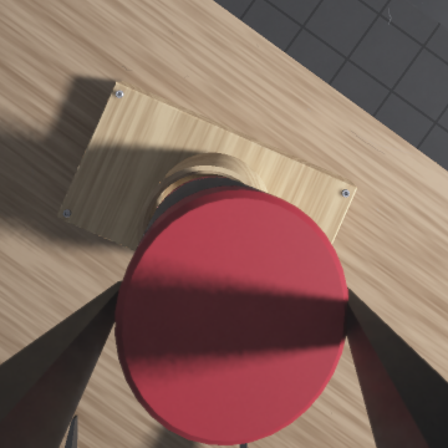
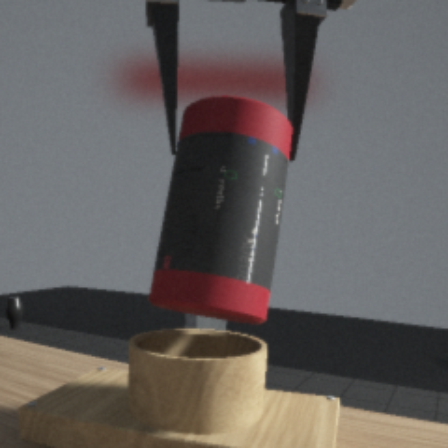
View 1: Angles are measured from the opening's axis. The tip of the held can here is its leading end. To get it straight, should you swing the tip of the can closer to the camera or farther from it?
closer
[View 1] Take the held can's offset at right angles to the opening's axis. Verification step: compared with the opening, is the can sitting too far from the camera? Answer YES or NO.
NO
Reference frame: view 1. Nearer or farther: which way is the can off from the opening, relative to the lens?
Nearer
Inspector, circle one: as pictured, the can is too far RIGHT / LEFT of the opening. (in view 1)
Right
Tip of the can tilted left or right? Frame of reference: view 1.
Left
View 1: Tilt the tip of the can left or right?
Right
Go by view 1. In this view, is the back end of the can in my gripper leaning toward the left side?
No
